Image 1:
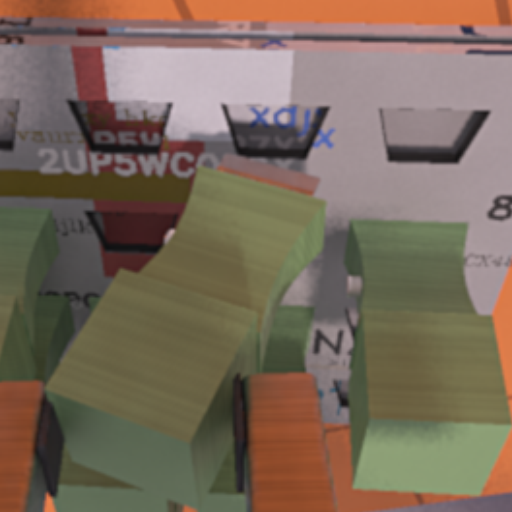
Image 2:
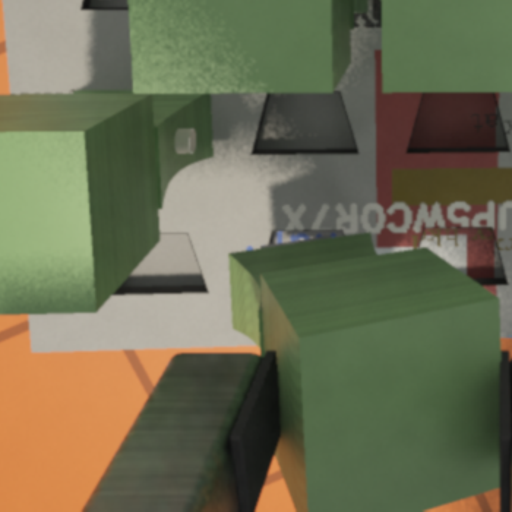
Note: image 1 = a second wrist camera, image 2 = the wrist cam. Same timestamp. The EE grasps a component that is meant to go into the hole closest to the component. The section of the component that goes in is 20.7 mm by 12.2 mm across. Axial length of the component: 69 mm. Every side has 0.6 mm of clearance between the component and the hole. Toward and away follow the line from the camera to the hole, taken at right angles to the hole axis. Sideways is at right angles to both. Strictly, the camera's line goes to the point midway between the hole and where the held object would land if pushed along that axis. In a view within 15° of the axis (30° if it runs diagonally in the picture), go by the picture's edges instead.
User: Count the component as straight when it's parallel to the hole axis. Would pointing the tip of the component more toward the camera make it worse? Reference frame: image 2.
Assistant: No

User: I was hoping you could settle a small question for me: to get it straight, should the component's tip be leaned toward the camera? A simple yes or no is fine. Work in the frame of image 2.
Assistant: Yes

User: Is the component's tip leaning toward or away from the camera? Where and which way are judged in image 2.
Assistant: It's leaning away from the camera.

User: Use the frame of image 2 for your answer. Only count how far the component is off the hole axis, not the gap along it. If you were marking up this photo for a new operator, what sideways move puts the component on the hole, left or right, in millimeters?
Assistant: Right, 1.6 mm

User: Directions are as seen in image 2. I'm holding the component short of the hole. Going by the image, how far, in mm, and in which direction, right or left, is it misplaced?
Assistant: 1.6 mm, left

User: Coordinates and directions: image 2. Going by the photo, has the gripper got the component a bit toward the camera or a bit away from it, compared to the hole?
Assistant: A bit toward the camera, 3.2 mm.

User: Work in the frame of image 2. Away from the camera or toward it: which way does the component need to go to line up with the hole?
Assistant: away

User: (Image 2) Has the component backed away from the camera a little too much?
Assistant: No

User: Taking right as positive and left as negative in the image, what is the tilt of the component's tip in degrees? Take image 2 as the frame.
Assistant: -17°
